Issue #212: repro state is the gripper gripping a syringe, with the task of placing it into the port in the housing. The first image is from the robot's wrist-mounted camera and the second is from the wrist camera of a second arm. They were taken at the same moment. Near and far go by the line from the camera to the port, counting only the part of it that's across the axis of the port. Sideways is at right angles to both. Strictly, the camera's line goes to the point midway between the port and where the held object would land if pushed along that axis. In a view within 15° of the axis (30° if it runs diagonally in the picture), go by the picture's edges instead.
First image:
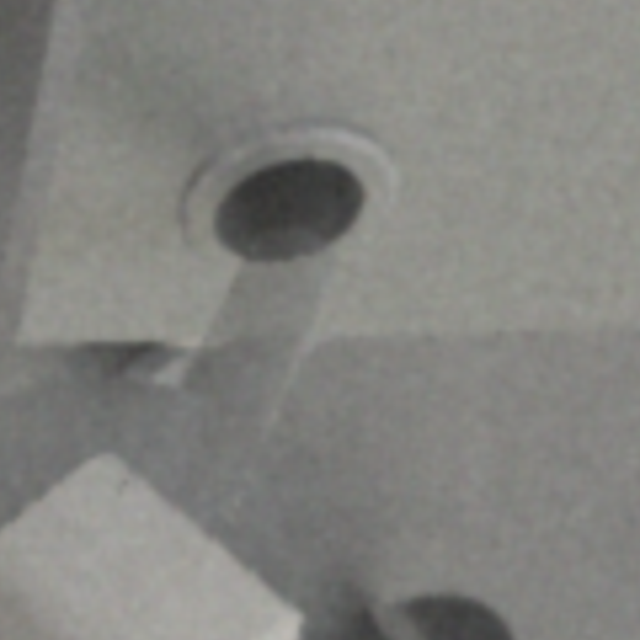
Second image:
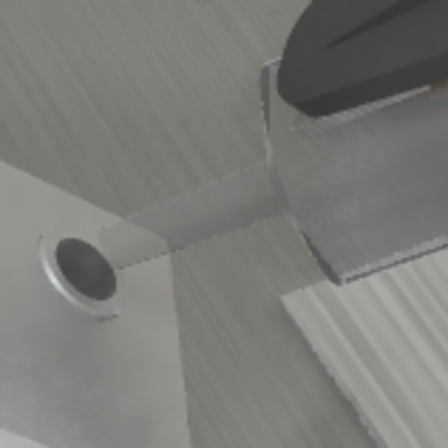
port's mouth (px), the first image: [288, 211]
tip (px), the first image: [294, 259]
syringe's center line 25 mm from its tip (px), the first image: [136, 586]
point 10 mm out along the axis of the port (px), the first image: [319, 348]
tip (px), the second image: [107, 250]
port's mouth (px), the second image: [86, 268]
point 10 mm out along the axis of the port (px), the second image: [142, 212]
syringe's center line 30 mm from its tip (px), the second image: [373, 150]
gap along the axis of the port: 3.6 mm
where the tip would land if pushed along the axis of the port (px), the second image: [88, 269]
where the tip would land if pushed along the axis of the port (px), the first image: [283, 212]

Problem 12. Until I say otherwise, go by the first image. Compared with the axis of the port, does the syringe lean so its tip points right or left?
right
